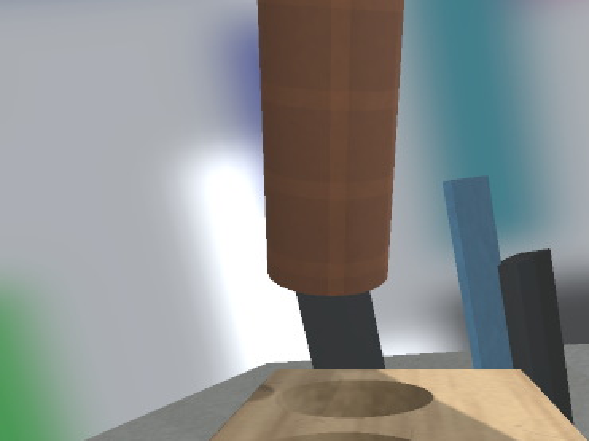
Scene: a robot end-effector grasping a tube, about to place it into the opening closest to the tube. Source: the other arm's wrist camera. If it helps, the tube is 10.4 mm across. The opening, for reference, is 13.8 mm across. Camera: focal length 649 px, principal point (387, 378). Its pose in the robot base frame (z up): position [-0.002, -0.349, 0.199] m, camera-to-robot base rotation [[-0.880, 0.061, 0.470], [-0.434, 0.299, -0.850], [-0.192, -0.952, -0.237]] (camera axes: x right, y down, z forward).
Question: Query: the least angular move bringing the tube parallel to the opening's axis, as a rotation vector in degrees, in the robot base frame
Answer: [14, 11, 3]

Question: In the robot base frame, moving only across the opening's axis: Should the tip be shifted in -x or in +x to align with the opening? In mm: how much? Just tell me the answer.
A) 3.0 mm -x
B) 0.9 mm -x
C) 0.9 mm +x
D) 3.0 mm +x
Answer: A

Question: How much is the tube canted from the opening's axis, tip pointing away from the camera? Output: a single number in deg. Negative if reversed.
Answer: 18

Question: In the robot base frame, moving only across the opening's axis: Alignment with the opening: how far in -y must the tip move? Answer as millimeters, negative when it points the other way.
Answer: -1.1

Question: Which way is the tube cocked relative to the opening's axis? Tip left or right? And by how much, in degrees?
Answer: 2 degrees left

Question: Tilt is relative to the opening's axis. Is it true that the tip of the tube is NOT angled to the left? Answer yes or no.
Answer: no

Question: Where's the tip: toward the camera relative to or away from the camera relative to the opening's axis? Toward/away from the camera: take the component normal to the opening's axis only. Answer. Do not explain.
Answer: away

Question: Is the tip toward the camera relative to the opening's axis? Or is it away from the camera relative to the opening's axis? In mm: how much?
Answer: 2.5 mm away

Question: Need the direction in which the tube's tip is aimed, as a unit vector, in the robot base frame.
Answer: [0.34, -0.14, -0.93]

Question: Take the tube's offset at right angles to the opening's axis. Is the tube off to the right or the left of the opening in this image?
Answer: The left

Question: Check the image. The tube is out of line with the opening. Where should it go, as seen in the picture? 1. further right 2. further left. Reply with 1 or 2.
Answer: 1
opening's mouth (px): (354, 396)
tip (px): (328, 272)
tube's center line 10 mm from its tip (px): (329, 153)
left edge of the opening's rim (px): (274, 398)
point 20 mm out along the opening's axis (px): (350, 154)
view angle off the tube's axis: 69 degrees
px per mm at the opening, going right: 11.5
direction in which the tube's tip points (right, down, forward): [-0.06, 0.86, 0.50]
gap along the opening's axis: 10.6 mm
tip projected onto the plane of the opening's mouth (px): (330, 390)
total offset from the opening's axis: 3.2 mm
